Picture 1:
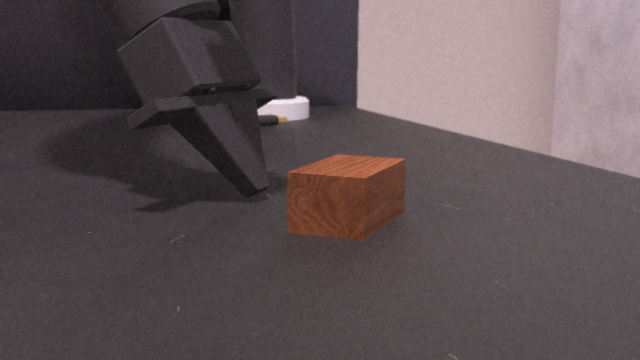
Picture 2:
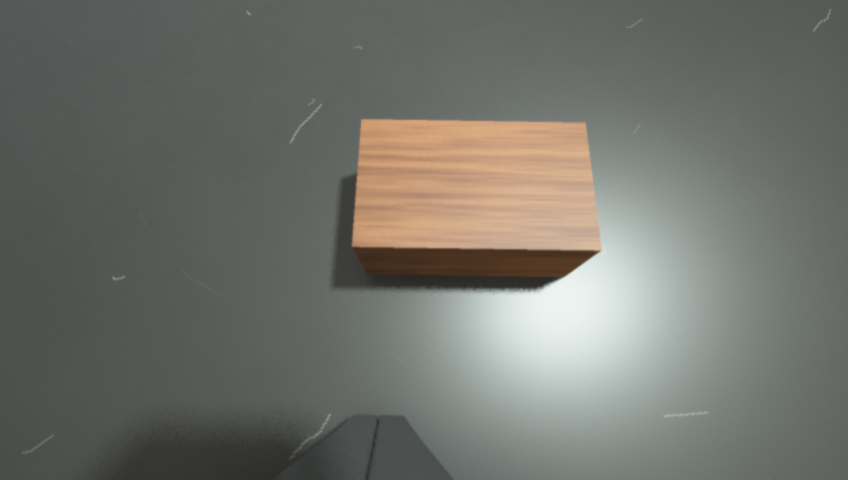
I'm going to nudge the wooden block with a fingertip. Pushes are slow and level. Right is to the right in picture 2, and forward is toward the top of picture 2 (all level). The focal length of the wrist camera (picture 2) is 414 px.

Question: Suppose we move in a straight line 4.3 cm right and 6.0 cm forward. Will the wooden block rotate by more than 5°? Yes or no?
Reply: Yes

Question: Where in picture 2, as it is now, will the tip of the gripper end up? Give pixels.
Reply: [537, 198]

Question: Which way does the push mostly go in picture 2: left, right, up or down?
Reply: up

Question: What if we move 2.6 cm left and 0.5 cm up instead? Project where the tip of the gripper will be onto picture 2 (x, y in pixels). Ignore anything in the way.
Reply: [262, 432]

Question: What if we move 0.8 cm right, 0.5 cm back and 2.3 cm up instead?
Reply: [409, 473]
